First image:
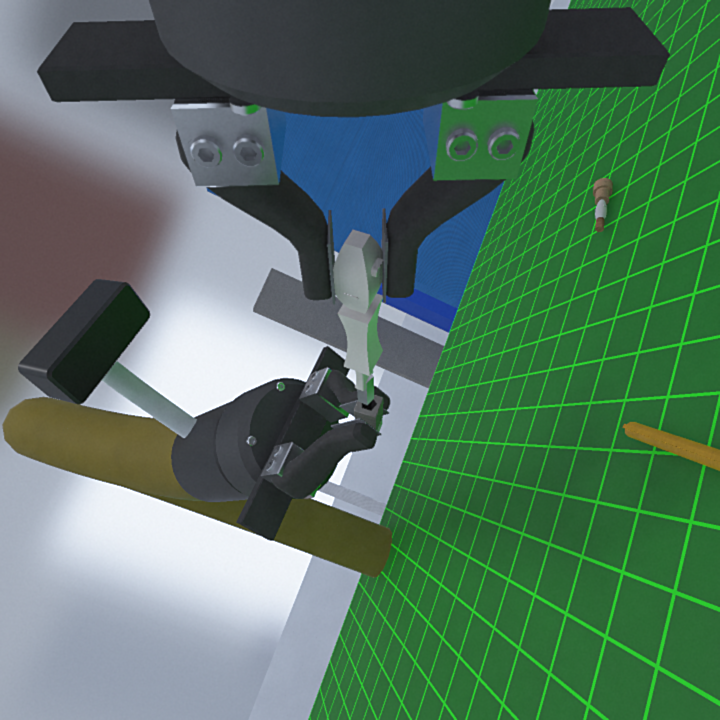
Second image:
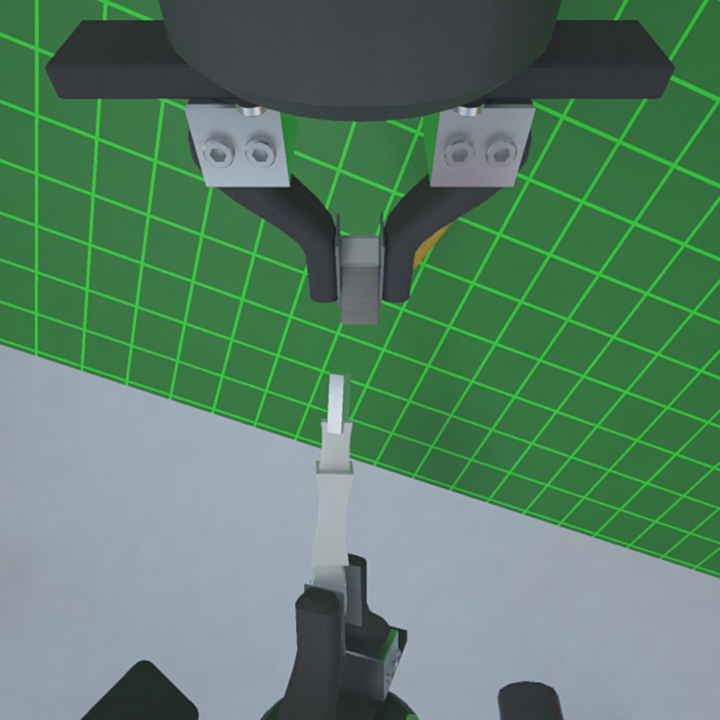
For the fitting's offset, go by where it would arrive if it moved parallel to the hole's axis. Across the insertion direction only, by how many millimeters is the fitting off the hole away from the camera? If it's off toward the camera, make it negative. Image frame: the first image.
-5.9 mm
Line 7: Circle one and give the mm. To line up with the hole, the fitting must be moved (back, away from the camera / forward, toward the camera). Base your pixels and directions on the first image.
Back, away from the camera, 5.9 mm
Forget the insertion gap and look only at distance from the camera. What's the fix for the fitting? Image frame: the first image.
Move it away from the camera.
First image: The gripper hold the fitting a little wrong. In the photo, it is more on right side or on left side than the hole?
Left side
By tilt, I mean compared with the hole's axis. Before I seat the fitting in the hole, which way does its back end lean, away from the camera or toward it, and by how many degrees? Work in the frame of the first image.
Toward the camera, by 3 degrees.
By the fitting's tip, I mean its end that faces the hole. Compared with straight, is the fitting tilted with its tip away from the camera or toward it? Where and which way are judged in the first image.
It's tilted with its tip away from the camera.
